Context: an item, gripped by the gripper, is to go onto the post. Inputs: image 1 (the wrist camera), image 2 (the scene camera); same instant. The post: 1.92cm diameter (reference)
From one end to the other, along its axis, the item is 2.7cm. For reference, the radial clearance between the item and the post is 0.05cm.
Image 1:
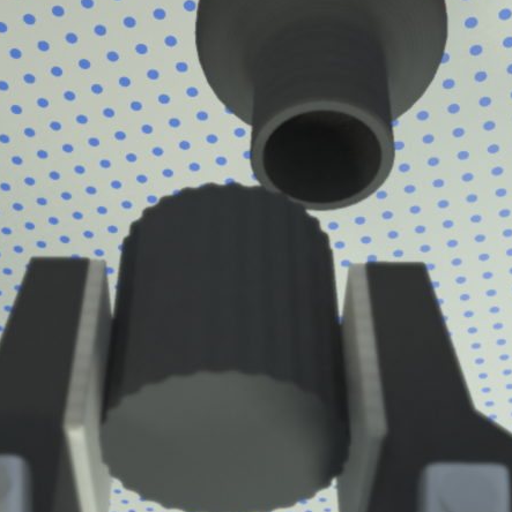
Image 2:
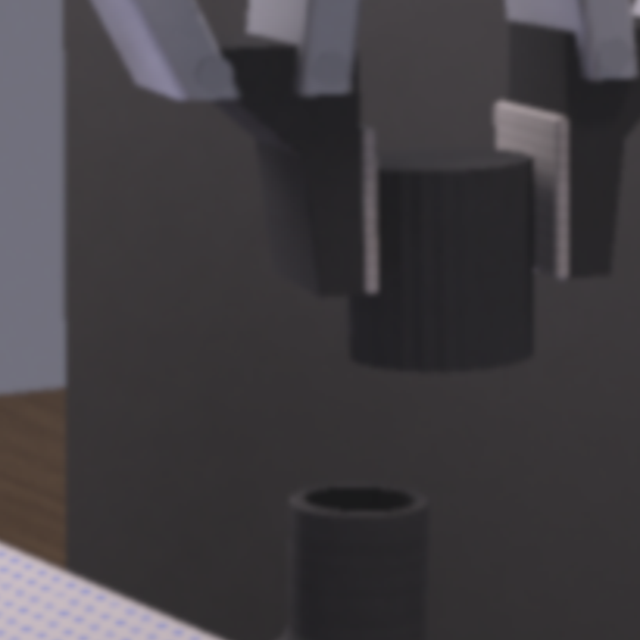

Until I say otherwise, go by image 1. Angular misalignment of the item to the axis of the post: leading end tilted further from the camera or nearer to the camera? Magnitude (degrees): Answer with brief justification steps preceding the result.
Leading end at (226, 263)
20 mm back along its center line: (224, 398)
If it were straight, that would be at (215, 397)
The difference has a component of 0.4 px further from the camera
At about 5.86 px/mm, that's 0.4 / 5.86 = 0.1 mm
Its rear end leans asin(0.1 / 20) = 0° that way
Answer: 0 degrees
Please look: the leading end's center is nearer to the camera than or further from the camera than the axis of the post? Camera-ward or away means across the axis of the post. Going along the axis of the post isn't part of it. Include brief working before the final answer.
Image 1: leading end at (226, 263), post at (321, 158)
Image 2: leading end at (441, 354), post at (360, 499)
Let g be the gap along the axis, d the offset away from image 1's camera, and s the offset to the right in image 1
s ≈ -11.4 mm
In image 1 it looks 12.1 mm out along the axis: 0.62 g + 0.78 d + 0.06 s = 12.1
In image 2 it looks 20.0 mm out along the axis: 0.97 g + 0.22 d - 0.07 s = 20.0
Solving: g = 19.6 mm, d = 0.8 mm
Answer: Further
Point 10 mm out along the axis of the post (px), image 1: (322, 208)
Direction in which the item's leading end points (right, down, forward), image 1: [0.02, -0.70, 0.71]
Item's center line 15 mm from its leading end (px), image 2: (440, 244)
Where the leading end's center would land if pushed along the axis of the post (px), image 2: (436, 493)
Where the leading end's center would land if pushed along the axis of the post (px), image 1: (235, 160)
